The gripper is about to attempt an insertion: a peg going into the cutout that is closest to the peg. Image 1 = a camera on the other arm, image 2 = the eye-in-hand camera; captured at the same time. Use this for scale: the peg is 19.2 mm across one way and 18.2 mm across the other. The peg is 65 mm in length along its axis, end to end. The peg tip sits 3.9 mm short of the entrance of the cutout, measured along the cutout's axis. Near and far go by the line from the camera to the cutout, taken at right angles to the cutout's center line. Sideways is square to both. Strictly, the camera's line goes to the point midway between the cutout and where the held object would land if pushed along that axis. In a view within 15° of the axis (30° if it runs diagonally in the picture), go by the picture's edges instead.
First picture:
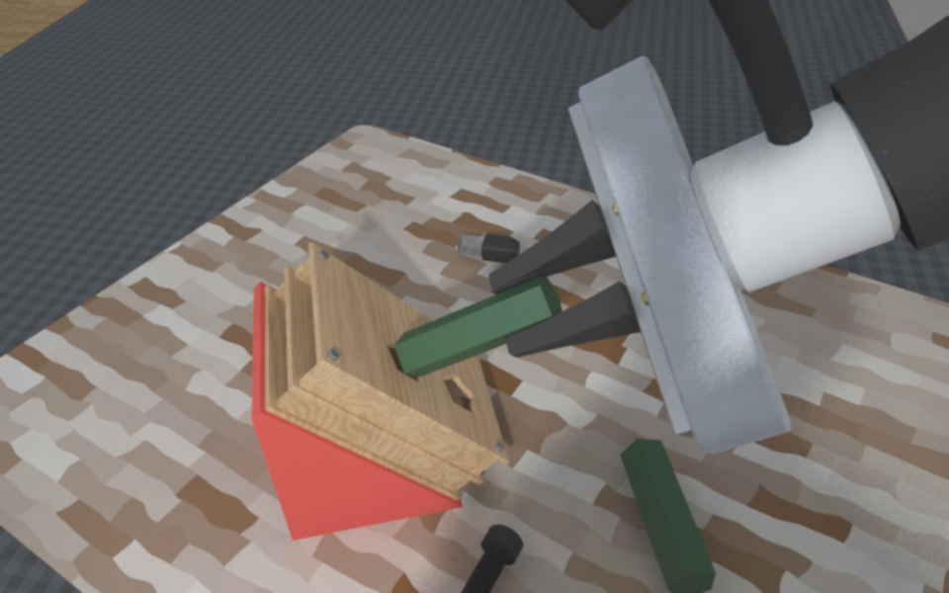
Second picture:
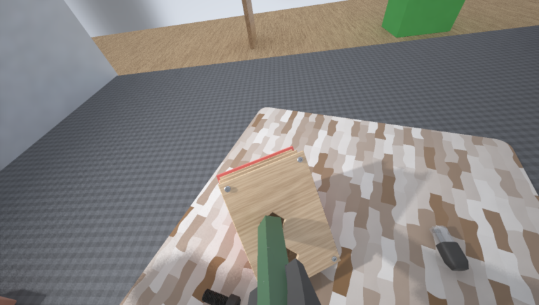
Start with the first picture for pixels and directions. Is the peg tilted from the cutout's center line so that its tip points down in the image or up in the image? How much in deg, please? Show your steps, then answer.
Tip at (408, 356)
50 mm back along its center line: (517, 312)
If it were straight, that would be at (499, 278)
The difference has a component of 37.7 px down in the image
At about 2.64 px/mm, that's 37.7 / 2.64 = 14.3 mm
Its back end leans asin(14.3 / 50) = 17° that way, so its tip points up in the image
=> 17° up

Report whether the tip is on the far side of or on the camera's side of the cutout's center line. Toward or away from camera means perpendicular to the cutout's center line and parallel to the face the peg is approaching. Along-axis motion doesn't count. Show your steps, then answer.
The first picture: tip at (408, 356), cutout at (406, 361)
The second picture: tip at (270, 225), cutout at (273, 225)
Let g be the gap along the axis, d the offset away from the first picture's camera, and s the offset downward in the first picture
s ≈ -1.0 mm
In the first picture it looks 2.0 mm out along the axis: 0.9 g + 0.44 d = 2.0
In the second picture it looks -1.7 mm across the axis (right is positive): 0.71 d - 0.7 s = -1.7
Solving: g = 3.9 mm, d = -3.4 mm
=> Camera's side

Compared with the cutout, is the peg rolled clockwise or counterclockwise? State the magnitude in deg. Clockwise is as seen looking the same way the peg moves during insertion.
25° counterclockwise
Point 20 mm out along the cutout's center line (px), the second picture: (280, 237)
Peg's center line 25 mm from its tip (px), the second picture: (273, 251)
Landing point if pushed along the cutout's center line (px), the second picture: (269, 223)
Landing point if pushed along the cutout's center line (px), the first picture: (402, 361)

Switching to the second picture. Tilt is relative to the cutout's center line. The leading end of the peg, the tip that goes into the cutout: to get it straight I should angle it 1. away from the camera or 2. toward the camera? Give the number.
1

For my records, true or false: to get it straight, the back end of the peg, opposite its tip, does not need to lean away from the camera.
True
